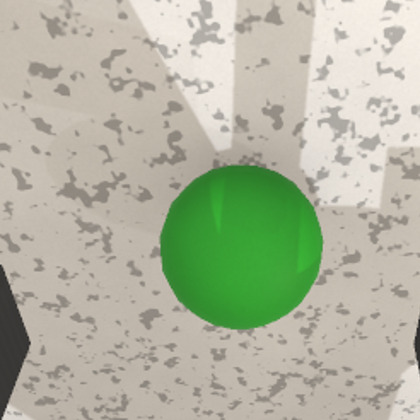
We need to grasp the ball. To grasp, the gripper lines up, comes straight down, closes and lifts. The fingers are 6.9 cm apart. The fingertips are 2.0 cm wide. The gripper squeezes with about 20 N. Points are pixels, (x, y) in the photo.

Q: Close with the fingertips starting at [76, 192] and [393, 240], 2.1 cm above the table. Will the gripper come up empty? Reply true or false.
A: false
